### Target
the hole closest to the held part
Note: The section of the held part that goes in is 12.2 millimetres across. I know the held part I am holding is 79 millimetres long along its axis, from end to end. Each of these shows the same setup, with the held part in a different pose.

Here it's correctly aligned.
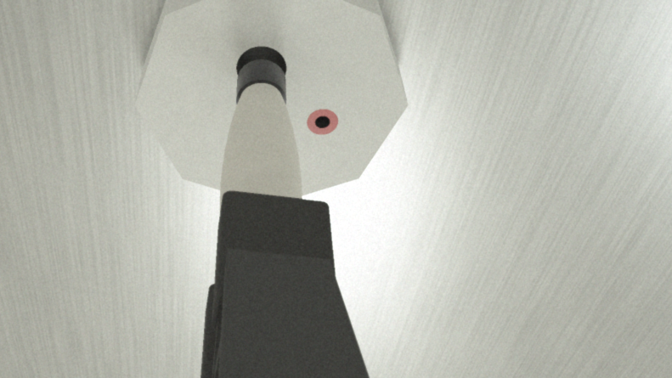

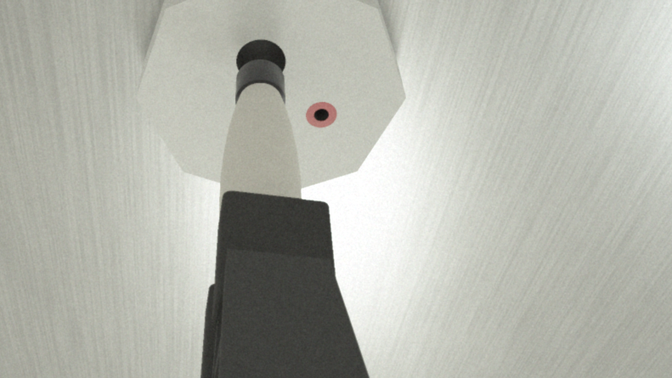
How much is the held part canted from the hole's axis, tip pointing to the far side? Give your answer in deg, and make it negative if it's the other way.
0
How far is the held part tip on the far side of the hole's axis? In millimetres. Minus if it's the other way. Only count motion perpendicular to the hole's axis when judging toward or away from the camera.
0.0
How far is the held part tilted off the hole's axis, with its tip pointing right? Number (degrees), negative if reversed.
0

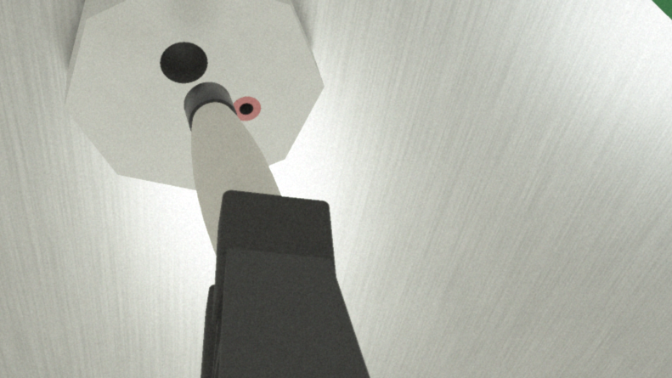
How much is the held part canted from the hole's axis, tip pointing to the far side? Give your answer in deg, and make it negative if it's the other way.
6
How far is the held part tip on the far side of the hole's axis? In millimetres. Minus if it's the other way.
1.2
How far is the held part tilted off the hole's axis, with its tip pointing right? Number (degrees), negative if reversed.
-5

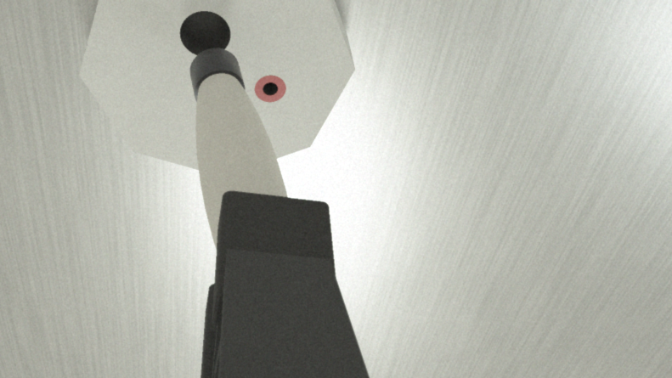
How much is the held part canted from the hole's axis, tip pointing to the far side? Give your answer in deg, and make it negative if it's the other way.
-3
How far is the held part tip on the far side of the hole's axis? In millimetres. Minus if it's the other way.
2.6
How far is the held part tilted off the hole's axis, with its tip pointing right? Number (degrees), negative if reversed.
-9

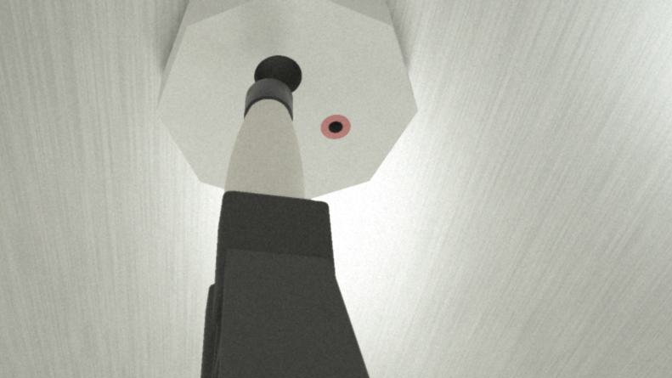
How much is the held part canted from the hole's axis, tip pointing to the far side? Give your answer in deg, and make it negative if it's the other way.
5
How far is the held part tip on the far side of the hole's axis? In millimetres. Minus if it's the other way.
-0.6
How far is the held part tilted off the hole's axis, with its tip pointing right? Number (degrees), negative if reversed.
2

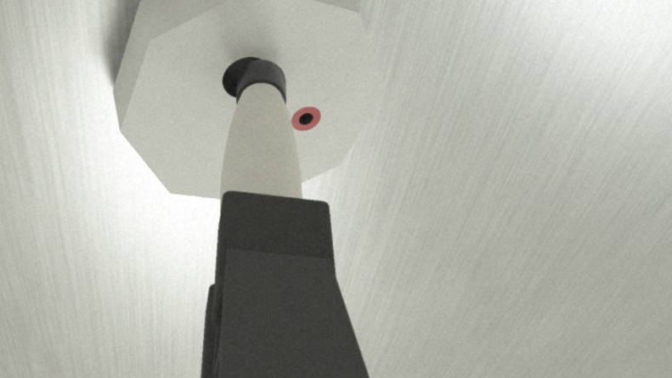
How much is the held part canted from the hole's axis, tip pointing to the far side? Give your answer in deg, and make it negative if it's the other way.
9
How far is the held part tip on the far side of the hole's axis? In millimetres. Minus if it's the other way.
-0.6
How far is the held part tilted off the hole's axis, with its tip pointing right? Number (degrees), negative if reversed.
12

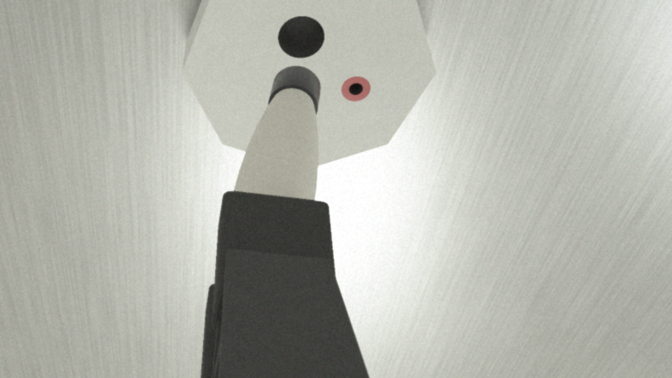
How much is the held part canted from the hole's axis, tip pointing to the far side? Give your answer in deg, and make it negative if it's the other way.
2
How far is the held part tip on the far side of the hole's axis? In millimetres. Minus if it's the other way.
-0.5
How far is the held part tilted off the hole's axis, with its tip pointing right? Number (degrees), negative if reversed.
8

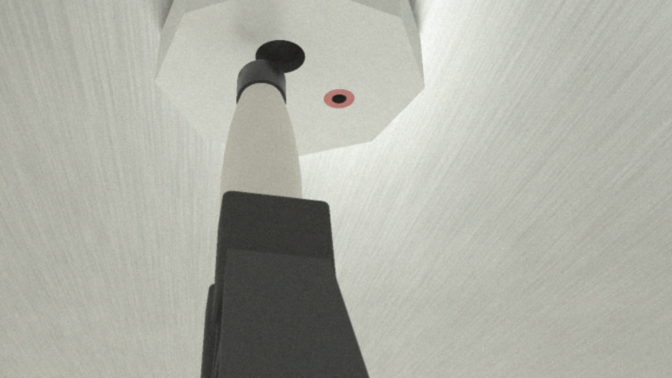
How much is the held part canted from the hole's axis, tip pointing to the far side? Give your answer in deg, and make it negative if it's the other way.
18
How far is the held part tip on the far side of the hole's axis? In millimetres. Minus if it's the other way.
-0.7
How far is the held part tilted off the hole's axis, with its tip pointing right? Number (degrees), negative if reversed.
-1
